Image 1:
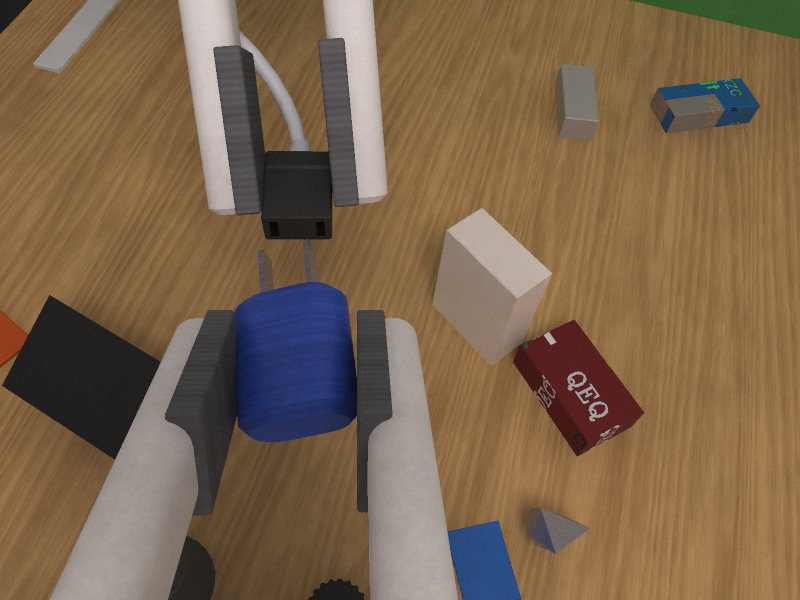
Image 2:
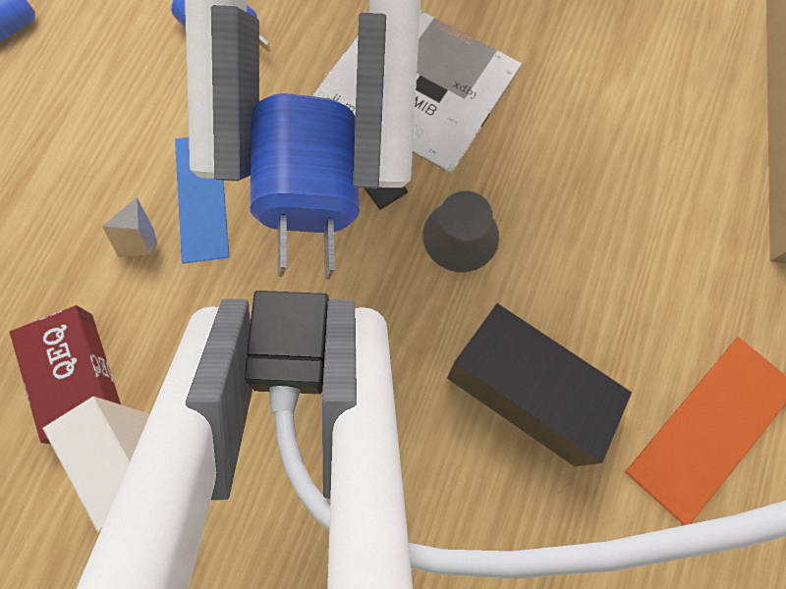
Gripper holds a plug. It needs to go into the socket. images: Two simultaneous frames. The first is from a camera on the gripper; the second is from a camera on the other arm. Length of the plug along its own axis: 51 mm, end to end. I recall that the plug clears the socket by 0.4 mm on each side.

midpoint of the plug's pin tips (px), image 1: [286, 249]
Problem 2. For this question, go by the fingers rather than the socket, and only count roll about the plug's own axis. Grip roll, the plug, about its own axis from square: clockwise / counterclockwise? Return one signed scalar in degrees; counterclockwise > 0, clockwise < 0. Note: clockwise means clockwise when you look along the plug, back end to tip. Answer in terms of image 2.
15.5
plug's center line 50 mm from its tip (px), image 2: [304, 112]
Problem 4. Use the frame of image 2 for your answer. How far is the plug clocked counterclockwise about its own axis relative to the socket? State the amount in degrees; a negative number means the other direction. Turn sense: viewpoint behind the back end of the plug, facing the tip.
15.5
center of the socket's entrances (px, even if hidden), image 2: [293, 298]
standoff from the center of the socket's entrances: 6.9 mm
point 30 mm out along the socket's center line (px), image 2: [303, 195]
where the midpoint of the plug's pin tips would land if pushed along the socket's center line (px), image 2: [303, 298]
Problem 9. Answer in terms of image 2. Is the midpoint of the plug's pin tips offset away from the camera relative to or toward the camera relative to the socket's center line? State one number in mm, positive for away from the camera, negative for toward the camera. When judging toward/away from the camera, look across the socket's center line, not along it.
-0.6
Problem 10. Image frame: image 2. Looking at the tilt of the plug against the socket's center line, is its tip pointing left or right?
right
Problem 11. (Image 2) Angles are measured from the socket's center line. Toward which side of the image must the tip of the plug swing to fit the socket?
Left
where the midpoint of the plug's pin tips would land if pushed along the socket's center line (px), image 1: [287, 228]
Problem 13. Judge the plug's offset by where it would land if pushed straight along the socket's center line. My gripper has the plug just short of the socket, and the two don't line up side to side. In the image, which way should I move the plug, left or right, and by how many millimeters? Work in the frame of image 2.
Left, 2.6 mm
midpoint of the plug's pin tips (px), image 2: [306, 274]
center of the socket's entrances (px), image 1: [297, 229]
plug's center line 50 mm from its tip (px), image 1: [300, 425]
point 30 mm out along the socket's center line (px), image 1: [294, 326]
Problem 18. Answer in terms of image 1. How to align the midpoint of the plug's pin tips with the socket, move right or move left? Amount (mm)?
right, 2.7 mm
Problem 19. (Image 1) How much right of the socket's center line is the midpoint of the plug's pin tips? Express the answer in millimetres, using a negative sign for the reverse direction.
-2.7
